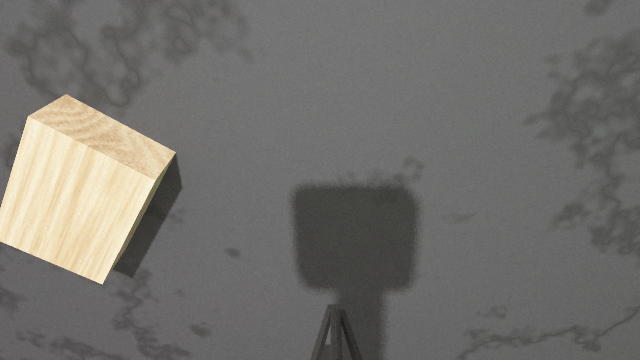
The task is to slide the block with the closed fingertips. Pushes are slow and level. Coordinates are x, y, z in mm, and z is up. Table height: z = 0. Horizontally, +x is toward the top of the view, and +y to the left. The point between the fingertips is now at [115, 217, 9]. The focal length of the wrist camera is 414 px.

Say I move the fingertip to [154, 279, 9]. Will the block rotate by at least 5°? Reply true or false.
false
